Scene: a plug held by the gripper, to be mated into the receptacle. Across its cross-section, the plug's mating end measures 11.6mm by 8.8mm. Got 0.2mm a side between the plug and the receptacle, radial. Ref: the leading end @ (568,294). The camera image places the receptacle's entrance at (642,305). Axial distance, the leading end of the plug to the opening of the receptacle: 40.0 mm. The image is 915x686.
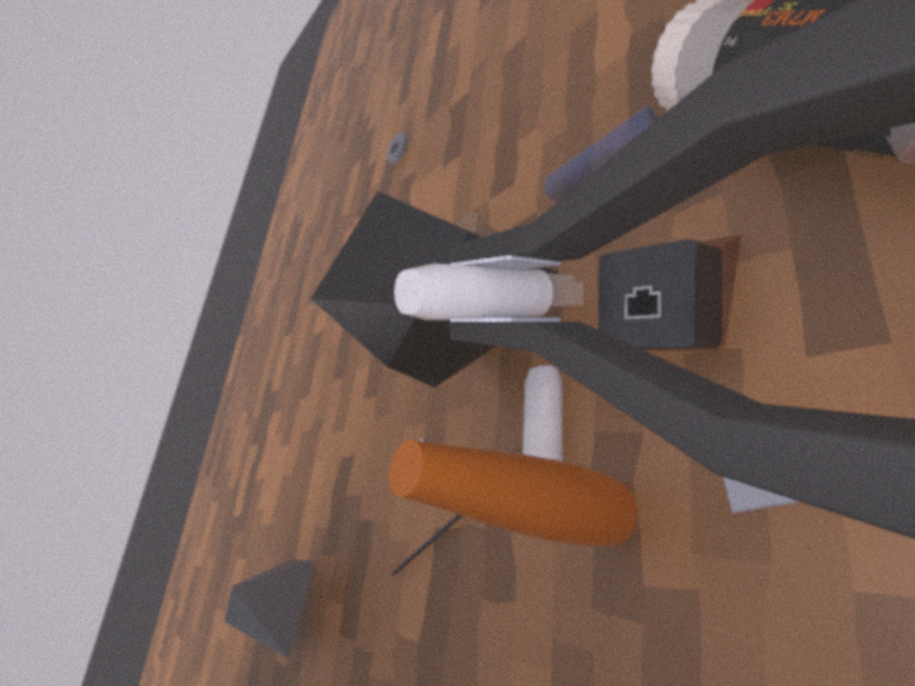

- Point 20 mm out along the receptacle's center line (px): (606,301)
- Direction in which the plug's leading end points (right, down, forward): [0.81, -0.05, 0.59]
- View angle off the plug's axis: 42°
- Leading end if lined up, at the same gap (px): (565,296)
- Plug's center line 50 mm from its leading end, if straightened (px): (429,276)
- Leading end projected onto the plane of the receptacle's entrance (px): (645,304)
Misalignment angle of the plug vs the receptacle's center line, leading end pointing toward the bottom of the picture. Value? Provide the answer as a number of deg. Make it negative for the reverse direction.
-4
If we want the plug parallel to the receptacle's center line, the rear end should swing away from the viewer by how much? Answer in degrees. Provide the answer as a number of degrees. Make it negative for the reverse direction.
-1
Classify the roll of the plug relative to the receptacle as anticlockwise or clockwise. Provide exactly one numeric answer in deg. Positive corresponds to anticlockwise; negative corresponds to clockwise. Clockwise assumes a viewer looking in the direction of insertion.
-2
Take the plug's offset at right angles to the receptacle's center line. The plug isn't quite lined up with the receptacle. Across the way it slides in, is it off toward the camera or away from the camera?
toward
